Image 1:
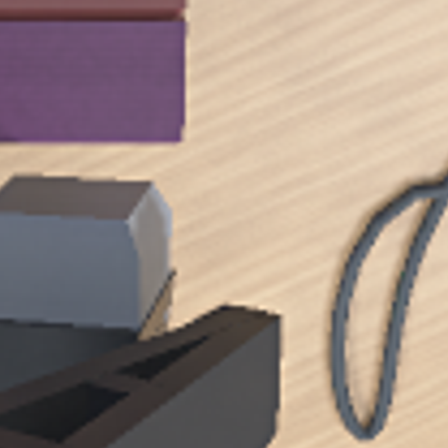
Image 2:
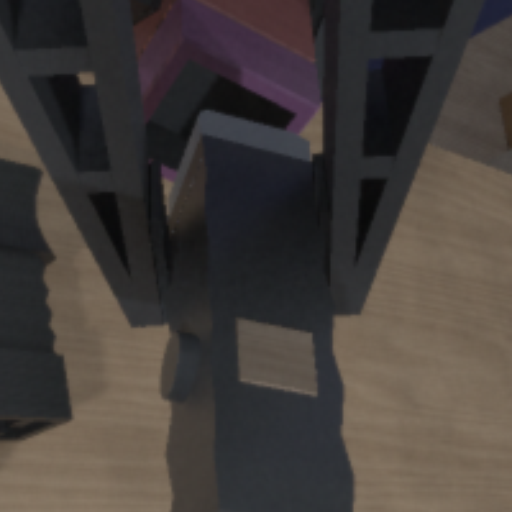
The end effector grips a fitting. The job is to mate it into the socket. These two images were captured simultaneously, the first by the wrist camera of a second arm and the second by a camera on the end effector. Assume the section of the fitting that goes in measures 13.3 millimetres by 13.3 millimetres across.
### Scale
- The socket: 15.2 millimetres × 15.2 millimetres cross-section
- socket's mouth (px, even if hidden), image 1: [43, 113]
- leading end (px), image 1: [68, 196]
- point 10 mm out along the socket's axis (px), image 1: [43, 243]
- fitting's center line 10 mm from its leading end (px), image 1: [67, 324]
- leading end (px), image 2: [236, 156]
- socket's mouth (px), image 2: [212, 132]
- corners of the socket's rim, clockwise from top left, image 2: [189, 58], [297, 114], [232, 197], [128, 149]
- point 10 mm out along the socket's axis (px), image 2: [214, 187]
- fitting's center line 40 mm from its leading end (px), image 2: [251, 418]
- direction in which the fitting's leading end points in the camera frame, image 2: [-0.06, -0.83, 0.55]
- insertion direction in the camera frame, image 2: [-0.06, -0.83, 0.55]
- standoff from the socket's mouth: 5.7 mm
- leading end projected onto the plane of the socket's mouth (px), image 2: [234, 125]
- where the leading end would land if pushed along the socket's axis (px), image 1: [68, 120]
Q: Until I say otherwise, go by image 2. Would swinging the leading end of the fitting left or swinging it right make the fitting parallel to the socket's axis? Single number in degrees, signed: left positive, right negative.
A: 0
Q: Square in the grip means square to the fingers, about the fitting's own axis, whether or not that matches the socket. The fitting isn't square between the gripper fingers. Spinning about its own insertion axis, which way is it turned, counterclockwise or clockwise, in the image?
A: clockwise
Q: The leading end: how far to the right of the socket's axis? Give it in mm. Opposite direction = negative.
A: 2.7
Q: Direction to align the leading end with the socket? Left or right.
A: left
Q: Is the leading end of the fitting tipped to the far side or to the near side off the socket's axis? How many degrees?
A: 0°
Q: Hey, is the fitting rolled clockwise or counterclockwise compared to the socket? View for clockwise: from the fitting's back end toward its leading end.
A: counterclockwise
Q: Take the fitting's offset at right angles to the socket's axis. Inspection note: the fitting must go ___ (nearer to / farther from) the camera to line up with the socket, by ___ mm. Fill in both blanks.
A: Farther from, 0.8 mm
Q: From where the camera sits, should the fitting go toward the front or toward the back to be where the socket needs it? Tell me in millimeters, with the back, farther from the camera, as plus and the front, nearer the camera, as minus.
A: +0.8 mm
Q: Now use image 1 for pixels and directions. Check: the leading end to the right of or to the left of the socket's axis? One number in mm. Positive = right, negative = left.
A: 1.9
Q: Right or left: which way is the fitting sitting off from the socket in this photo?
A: right
